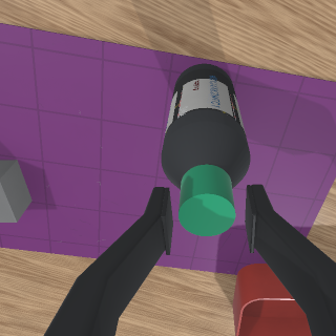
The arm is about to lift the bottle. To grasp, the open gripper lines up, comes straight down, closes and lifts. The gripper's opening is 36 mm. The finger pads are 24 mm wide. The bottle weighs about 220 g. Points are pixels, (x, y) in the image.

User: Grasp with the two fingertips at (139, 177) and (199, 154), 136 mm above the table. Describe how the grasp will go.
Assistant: A finger hits the bottle on the way in.
